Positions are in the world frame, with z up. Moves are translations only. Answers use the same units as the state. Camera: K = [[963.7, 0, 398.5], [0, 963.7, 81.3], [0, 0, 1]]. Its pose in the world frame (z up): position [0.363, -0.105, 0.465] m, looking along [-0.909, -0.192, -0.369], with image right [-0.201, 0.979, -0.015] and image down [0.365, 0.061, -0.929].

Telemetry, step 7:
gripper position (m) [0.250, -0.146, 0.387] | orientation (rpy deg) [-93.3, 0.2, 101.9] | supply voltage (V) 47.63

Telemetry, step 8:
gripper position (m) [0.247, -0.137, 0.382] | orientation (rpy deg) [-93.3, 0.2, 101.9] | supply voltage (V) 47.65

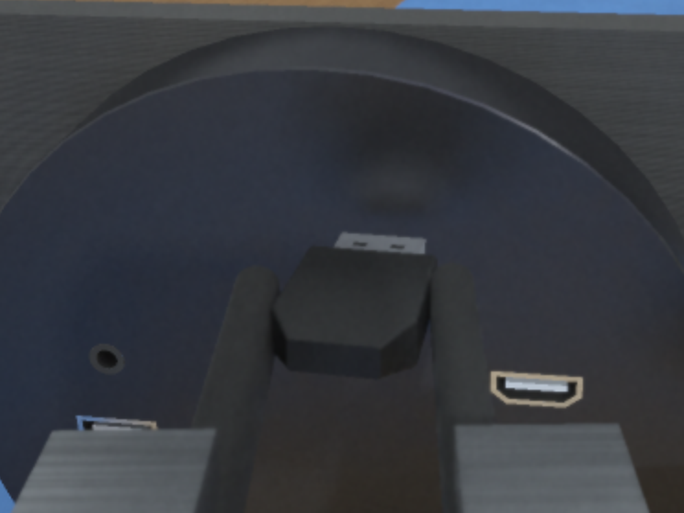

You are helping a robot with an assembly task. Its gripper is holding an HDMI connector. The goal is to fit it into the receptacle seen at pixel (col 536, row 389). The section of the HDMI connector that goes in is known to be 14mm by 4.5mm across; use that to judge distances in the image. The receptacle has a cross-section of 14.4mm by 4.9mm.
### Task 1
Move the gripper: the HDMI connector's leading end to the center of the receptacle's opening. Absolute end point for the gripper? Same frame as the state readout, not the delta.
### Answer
[0.238, -0.111, 0.350]

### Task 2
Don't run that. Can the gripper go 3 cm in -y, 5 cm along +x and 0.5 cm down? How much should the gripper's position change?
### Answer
[0.050, -0.030, -0.005]

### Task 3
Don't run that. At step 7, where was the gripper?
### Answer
[0.250, -0.146, 0.387]
